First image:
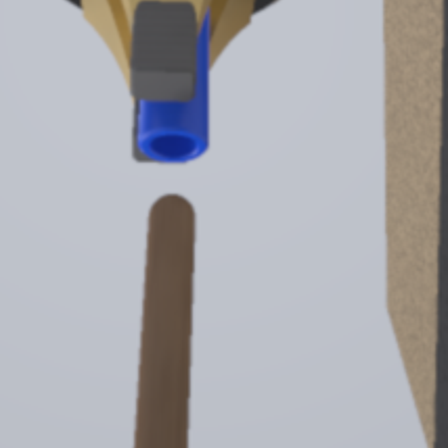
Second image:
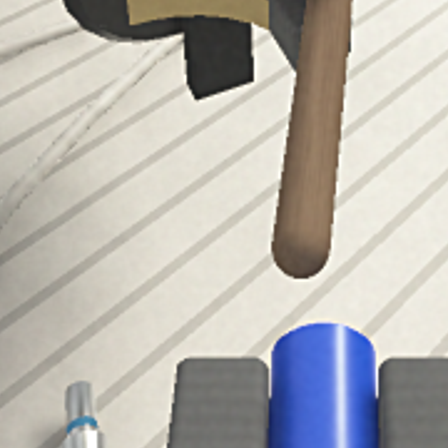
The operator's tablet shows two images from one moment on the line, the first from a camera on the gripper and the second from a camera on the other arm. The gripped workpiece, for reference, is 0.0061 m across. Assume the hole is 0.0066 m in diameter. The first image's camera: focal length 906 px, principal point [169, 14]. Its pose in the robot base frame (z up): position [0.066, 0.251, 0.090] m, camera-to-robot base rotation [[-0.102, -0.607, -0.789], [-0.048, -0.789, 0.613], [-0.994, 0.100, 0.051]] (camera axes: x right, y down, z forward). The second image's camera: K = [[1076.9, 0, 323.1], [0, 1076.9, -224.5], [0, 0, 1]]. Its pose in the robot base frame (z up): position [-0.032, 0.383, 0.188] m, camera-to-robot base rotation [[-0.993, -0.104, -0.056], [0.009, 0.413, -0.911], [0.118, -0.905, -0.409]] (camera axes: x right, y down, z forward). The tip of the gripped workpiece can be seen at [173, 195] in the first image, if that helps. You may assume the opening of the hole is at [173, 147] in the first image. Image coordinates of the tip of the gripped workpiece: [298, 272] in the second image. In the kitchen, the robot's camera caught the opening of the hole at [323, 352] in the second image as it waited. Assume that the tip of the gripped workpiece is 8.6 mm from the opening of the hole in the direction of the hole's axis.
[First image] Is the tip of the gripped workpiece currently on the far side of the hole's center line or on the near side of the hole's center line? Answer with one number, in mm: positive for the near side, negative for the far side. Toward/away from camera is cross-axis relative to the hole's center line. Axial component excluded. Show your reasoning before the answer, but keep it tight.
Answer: The first image: leading end at [173, 195], hole at [173, 147]
The second image: leading end at [298, 272], hole at [323, 352]
Let g be the gap along the axis, d the offset away from the first image's camera, and s the offset to the right in the first image
s ≈ 0.1 mm
In the first image it looks 6.2 mm out along the axis: 0.87 g + 0.49 d = 6.2
In the second image it looks -2.6 mm across the axis (right is positive): 1.0 d - 0.01 s = -2.6
Solving: g = 8.6 mm, d = -2.6 mm
So: 2.6

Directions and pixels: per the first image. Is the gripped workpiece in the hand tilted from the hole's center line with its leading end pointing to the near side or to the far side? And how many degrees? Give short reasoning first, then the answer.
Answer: Leading end at [173, 195]
20 mm back along its center line: [165, 356]
If it were straight, that would be at [169, 352]
The difference has a component of 4.4 px to the far side
At about 2.62 px/mm, that's 4.4 / 2.62 = 1.7 mm
Its rear end leans asin(1.7 / 20) = 5° that way, so its leading end points to the near side
So: near side, 5°

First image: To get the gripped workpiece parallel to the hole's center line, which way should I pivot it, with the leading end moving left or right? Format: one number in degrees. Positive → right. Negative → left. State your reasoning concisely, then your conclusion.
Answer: Leading end at [173, 195]
20 mm back along its center line: [165, 356]
If it were straight, that would be at [169, 352]
The difference has a component of 3.8 px left
At about 8.55 px/mm, that's 3.8 / 8.55 = 0.4 mm
Its rear end leans asin(0.4 / 20) = 1° that way, so its leading end points right
So: -1
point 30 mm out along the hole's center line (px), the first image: [167, 371]
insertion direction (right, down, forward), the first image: [0.03, -0.79, 0.61]
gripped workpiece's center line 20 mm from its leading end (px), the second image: [315, 119]
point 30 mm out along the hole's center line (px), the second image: [323, 112]
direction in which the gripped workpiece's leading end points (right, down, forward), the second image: [-0.08, 0.50, -0.86]
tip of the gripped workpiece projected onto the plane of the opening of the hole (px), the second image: [296, 353]
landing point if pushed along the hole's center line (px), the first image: [174, 137]
